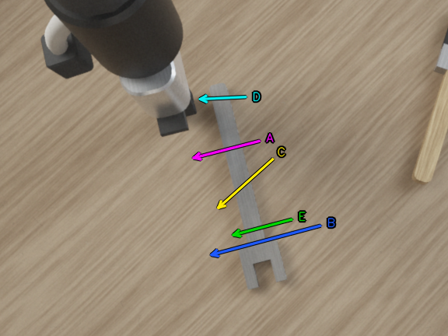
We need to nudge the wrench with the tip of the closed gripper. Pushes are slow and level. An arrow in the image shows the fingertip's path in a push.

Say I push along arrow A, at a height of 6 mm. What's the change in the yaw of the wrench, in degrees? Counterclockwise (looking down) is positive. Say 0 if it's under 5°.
31

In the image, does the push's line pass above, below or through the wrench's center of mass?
Above it

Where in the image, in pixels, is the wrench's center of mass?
(244, 191)
